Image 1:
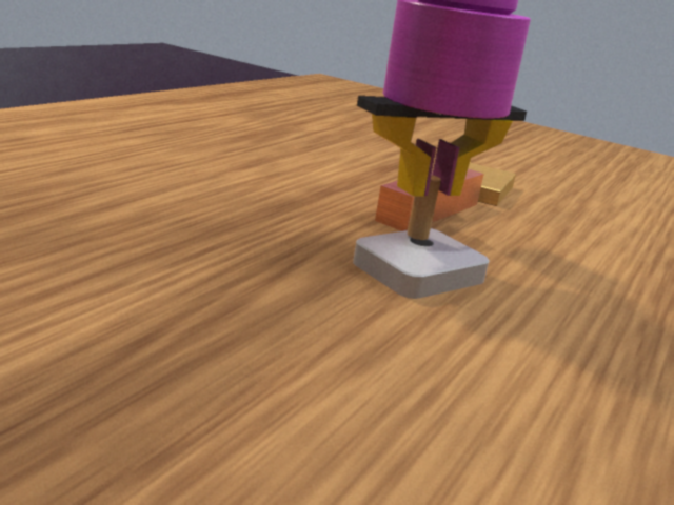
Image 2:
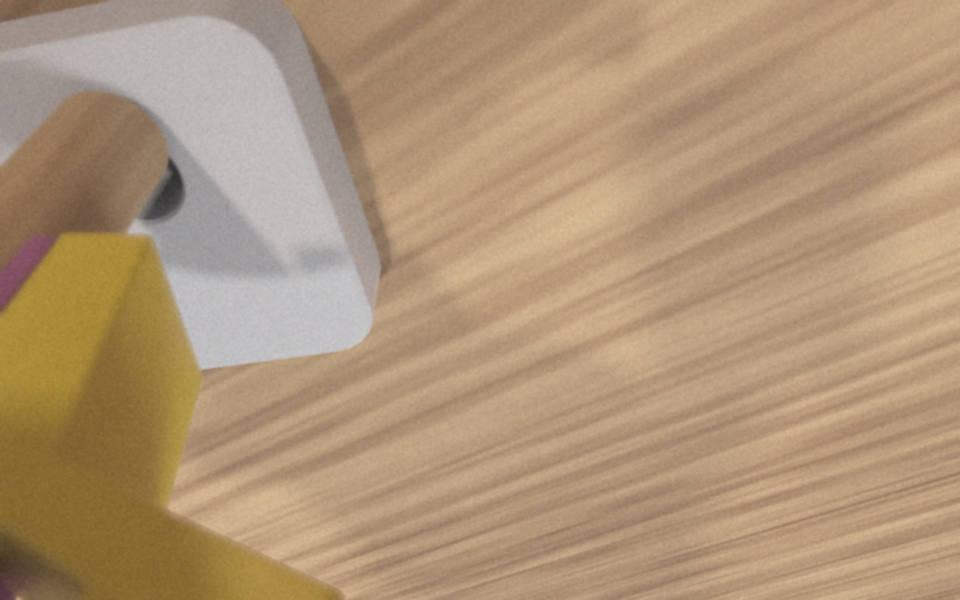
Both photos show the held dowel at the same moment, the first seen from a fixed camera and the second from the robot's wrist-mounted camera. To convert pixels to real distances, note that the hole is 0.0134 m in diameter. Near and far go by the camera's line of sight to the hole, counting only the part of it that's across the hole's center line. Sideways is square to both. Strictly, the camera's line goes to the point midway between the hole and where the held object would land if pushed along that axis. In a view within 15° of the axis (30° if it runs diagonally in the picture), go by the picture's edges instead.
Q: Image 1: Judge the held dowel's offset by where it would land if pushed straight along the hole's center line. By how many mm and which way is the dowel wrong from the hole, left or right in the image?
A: 3.0 mm left
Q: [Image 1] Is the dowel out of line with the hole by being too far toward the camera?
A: No
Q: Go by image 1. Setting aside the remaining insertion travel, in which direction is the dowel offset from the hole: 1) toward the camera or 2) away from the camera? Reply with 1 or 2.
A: 2
